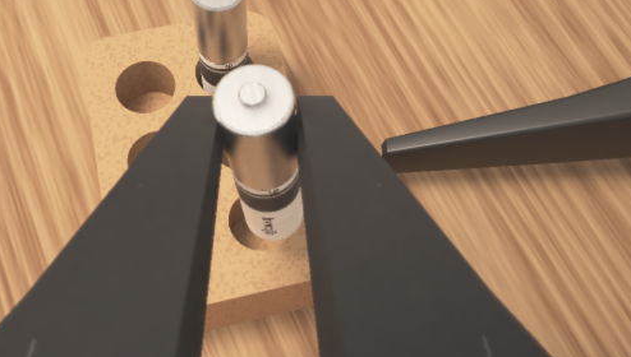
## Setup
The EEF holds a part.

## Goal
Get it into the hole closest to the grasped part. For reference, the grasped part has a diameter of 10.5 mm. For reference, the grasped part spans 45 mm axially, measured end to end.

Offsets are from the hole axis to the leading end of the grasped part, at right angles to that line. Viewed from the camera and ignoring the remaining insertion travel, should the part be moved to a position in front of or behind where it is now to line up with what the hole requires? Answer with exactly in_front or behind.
behind
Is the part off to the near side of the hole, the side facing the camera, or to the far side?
near
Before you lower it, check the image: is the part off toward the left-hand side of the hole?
No
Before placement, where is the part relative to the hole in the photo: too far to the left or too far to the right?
It's too far to the right.
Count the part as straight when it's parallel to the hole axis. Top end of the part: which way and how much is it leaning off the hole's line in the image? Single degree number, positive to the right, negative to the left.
-4°
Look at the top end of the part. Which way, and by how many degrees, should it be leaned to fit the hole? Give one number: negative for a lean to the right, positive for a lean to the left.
-4°
